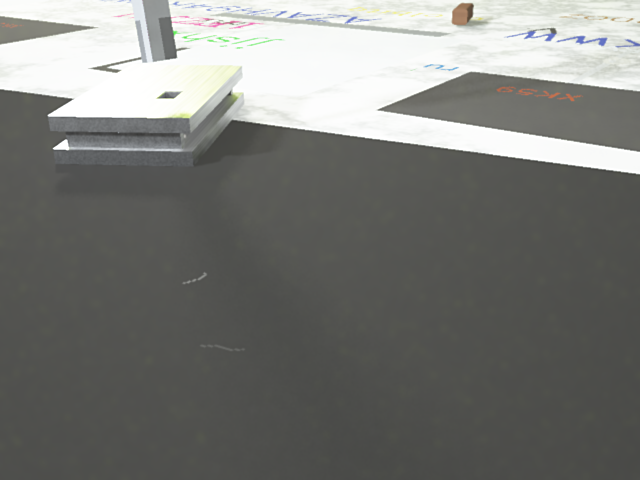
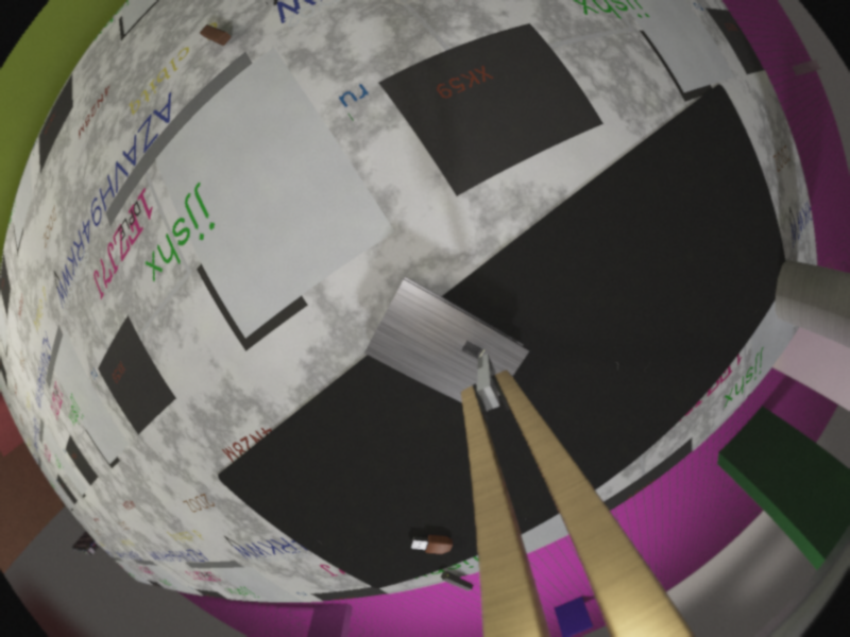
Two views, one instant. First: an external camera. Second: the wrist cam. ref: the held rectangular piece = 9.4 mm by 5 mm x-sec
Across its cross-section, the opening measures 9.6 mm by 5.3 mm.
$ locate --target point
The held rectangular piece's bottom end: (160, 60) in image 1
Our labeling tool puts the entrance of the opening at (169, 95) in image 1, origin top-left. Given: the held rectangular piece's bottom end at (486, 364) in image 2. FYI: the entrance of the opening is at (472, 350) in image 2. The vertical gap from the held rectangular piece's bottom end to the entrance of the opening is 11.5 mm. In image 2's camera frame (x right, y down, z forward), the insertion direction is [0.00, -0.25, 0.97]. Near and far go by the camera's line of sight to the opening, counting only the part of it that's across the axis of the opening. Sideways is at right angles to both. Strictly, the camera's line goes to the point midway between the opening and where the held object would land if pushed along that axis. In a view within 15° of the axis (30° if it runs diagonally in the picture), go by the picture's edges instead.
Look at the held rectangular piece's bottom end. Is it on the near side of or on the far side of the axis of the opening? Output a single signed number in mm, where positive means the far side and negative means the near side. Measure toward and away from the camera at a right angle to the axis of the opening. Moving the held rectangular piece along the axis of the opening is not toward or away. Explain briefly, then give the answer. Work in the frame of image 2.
Image 2: tip at (486, 364), opening at (472, 350)
Image 1: tip at (160, 60), opening at (169, 95)
Let g be the gap along the axis, d the offset away from image 2's camera, and s the offset to the right in image 2
s ≈ 3.0 mm
In image 2 it looks 8.5 mm out along the axis: 0.38 g + 0.93 d - 0.02 s = 8.5
In image 1 it looks 10.0 mm out along the axis: 0.97 g - 0.14 d - 0.18 s = 10.0
Solving: g = 11.5 mm, d = 4.5 mm
Final answer: 4.5
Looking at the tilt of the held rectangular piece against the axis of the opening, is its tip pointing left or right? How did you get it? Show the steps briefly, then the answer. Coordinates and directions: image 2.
Tip at (486, 364)
30 mm back along its center line: (488, 398)
If it were straight, that would be at (501, 395)
The difference has a component of 13.3 px left
At about 2.73 px/mm, that's 13.3 / 2.73 = 4.9 mm
Its tail end leans asin(4.9 / 30) = 9° that way, so its tip points right
Final answer: Right
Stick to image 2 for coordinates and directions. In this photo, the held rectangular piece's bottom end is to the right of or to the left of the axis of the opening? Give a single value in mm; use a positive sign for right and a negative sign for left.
3.0
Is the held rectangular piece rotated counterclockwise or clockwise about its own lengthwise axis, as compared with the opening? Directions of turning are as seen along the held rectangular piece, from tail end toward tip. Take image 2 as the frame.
Clockwise
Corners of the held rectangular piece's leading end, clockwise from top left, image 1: (142, 63), (167, 59), (177, 58), (152, 62)
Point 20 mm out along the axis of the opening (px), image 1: (163, 28)
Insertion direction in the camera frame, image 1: [0.02, 0.91, 0.40]
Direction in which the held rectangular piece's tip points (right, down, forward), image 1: [0.12, 0.95, 0.28]
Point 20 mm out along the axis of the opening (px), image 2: (479, 366)
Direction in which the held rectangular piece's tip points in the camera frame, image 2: [0.16, -0.29, 0.94]
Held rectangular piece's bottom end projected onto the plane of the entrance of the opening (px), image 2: (482, 355)
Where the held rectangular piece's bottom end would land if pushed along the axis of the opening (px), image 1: (163, 99)
